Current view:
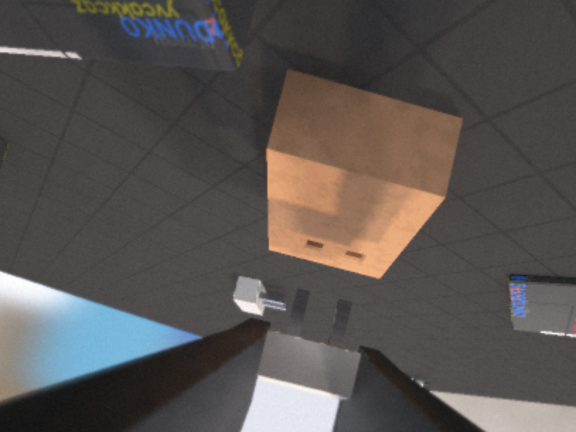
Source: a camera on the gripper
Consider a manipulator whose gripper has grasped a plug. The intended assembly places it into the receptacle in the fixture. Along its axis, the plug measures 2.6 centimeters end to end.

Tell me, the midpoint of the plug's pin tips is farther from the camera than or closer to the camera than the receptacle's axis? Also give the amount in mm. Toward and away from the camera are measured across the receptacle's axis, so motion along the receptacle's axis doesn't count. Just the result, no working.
closer, 4.9 mm
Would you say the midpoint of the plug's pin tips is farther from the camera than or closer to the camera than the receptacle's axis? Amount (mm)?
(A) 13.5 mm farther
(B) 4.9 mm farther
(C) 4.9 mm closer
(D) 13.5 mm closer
C
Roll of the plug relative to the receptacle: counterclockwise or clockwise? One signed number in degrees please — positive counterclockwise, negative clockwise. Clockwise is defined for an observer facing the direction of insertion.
-1
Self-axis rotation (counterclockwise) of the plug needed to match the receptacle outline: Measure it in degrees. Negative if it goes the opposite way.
1
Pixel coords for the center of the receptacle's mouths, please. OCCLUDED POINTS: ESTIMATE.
(334, 251)
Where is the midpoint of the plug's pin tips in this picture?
(324, 296)
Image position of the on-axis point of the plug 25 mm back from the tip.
(303, 384)
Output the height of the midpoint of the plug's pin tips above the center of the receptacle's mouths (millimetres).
15.2 mm
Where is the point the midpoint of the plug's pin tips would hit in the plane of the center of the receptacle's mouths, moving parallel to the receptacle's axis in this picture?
(336, 244)
